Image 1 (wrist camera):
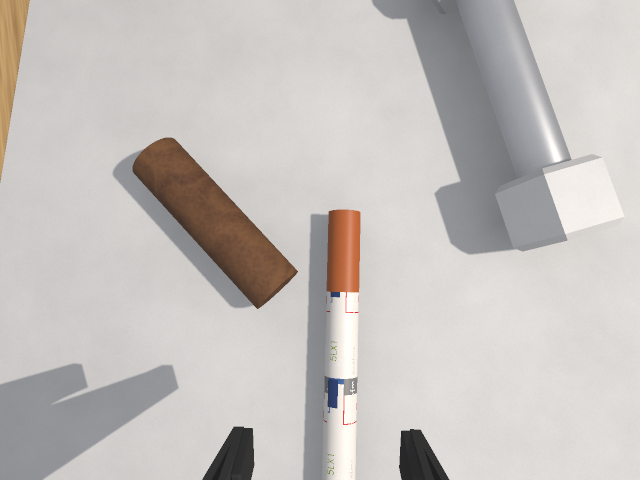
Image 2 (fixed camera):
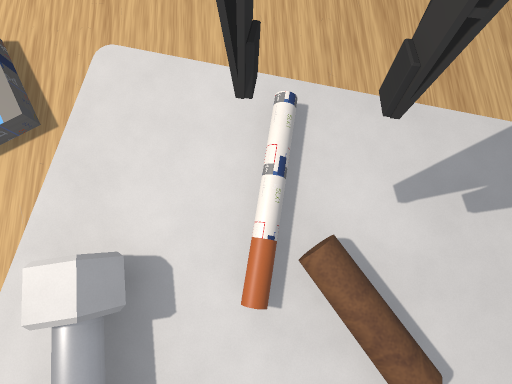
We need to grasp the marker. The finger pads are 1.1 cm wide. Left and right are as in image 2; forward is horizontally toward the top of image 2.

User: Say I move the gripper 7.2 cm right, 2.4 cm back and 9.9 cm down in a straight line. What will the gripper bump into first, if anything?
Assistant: Nothing
